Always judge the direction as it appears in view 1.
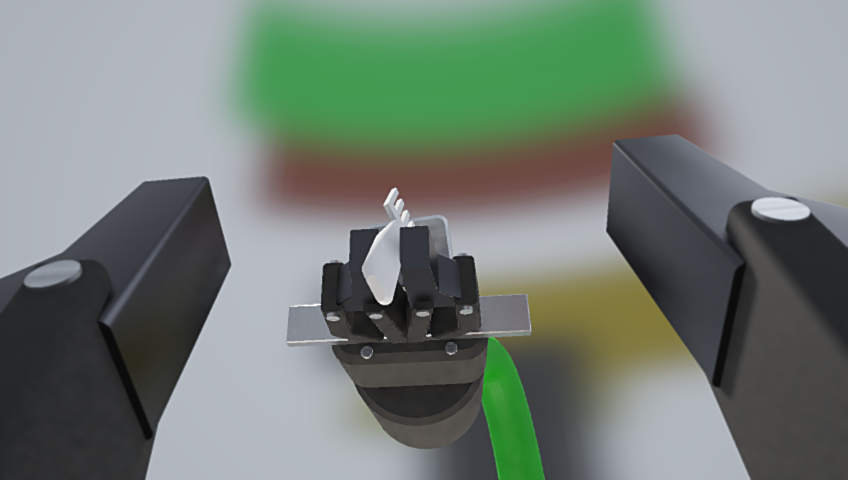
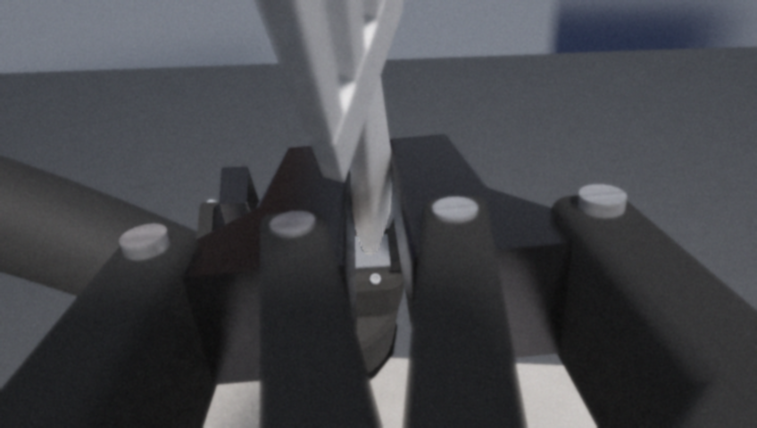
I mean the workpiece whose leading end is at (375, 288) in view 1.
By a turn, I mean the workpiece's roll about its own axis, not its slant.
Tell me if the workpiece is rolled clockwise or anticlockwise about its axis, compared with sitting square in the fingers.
anticlockwise
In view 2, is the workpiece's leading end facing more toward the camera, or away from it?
away
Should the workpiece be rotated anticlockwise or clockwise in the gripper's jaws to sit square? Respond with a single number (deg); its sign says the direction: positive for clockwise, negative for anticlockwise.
23
